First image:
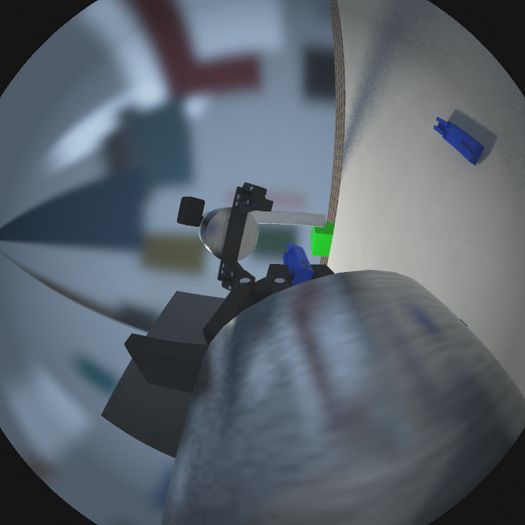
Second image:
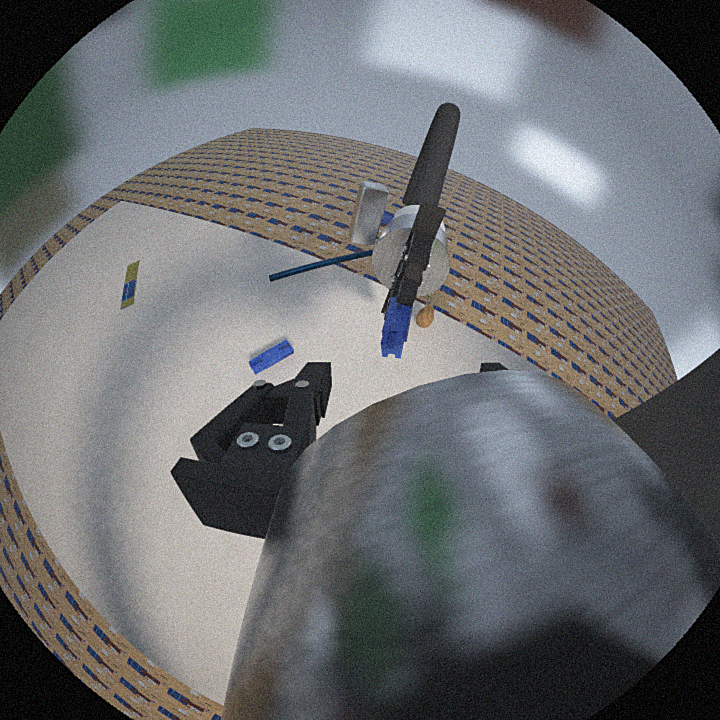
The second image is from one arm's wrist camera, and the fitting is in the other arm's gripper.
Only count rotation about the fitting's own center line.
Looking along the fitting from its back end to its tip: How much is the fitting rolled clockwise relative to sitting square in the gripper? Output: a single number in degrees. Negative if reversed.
21

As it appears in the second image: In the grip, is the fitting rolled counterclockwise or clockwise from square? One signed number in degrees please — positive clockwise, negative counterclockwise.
-21

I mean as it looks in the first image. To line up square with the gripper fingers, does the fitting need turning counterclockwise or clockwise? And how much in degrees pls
Counterclockwise, 21°

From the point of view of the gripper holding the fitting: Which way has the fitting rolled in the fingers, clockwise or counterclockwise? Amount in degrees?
Clockwise, 21°
